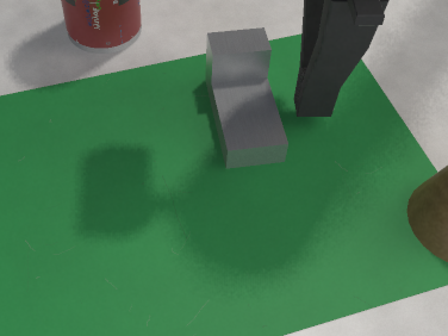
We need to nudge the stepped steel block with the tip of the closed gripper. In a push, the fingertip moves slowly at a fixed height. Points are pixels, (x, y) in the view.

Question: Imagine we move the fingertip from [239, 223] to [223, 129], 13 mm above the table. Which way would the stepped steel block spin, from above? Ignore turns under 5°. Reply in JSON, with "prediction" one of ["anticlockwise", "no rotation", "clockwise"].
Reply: {"prediction": "clockwise"}
